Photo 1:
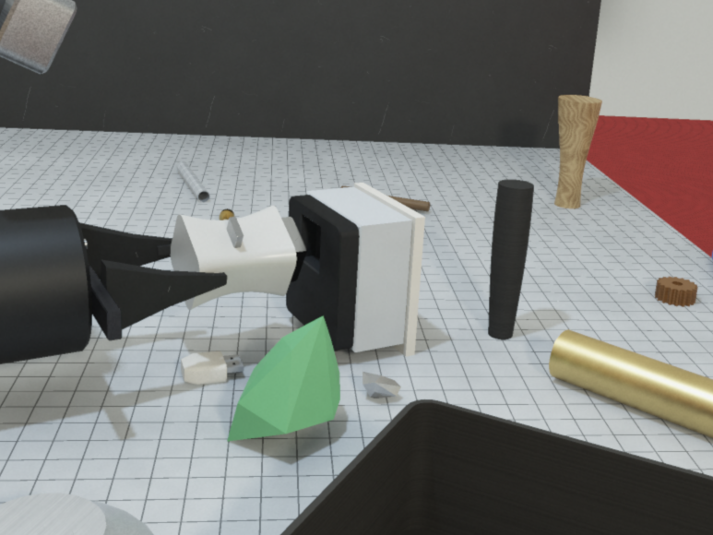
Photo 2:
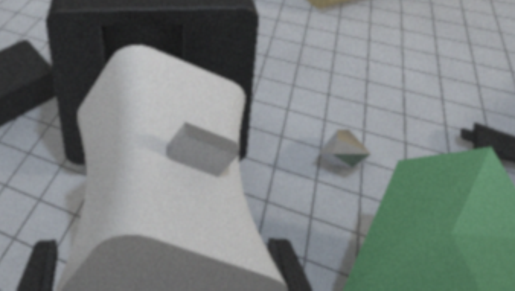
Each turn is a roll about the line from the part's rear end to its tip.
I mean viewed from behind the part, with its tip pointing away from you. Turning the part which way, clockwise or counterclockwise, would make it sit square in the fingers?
counterclockwise

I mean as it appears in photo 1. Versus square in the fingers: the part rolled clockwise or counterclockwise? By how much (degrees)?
29° clockwise
